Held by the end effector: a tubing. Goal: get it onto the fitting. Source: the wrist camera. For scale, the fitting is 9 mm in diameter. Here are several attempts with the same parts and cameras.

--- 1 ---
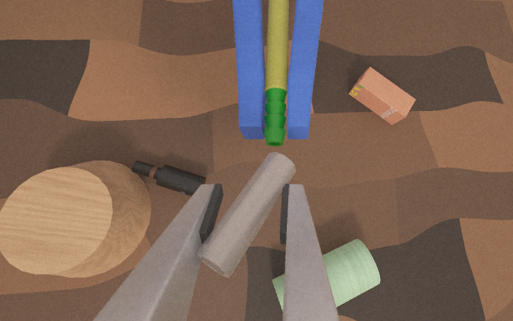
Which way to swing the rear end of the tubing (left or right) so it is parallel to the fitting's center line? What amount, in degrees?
Right, 29°
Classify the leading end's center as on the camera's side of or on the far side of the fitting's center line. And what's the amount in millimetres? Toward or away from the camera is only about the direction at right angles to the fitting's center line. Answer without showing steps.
Far side, 4 mm

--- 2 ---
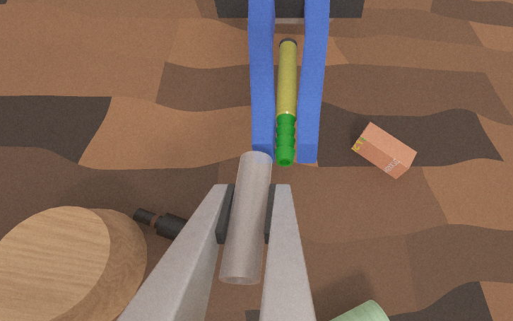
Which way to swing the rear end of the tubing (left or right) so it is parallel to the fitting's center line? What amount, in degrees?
Right, 2°
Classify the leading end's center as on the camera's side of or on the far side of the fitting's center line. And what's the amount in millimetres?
Camera's side, 2 mm

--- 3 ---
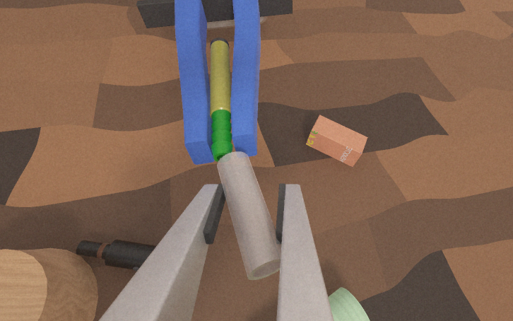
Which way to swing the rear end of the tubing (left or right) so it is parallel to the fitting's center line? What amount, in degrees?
Left, 12°
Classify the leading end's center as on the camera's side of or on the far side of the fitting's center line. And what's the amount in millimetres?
Far side, 1 mm

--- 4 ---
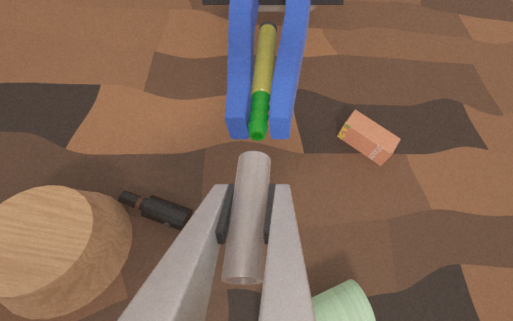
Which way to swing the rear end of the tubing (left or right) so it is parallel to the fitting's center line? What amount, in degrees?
0°
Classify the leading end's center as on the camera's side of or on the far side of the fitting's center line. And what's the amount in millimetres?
0 mm

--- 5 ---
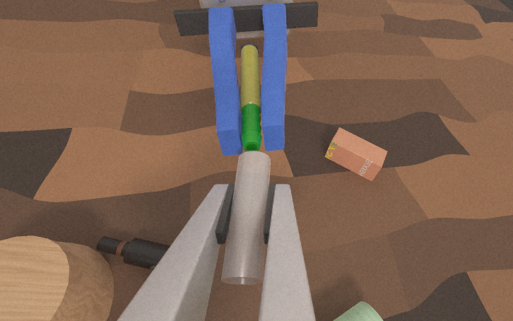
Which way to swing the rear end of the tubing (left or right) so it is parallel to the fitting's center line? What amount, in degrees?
Right, 7°
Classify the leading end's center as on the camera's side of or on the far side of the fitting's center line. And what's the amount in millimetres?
Far side, 1 mm

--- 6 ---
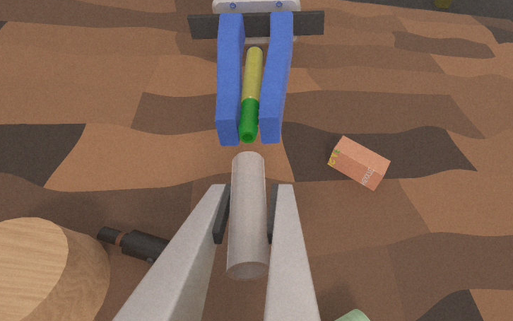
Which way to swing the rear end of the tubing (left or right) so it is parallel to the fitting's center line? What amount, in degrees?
Left, 3°
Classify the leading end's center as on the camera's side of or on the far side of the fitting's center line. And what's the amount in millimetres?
Far side, 4 mm

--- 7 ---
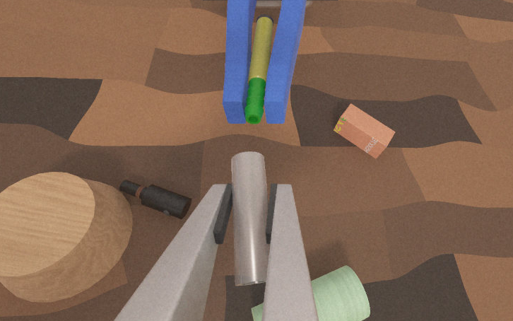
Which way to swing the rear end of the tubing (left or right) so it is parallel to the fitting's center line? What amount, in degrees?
Left, 10°
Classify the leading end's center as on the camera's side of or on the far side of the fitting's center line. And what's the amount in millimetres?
Camera's side, 1 mm

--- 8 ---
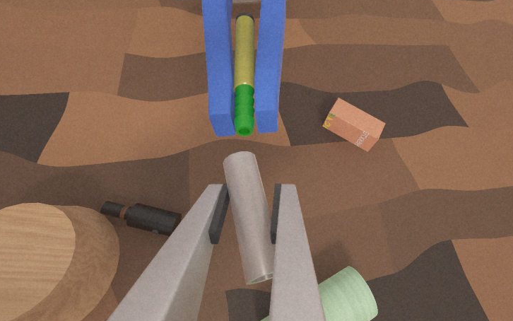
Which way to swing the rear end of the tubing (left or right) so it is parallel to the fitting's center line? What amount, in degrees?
Left, 12°
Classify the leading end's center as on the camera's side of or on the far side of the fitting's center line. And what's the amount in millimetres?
Far side, 4 mm
